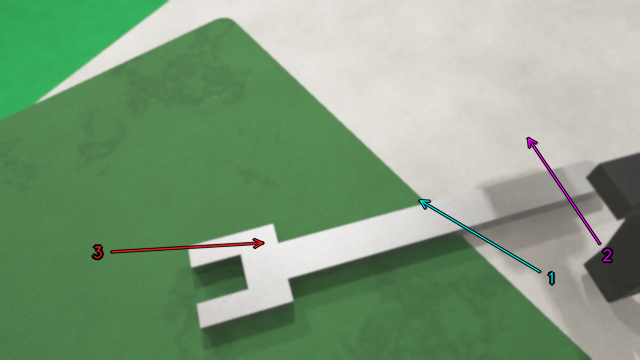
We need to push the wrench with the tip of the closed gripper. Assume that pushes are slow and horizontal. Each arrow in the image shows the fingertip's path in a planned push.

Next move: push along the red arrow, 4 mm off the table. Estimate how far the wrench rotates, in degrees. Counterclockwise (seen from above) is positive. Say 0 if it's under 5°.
0
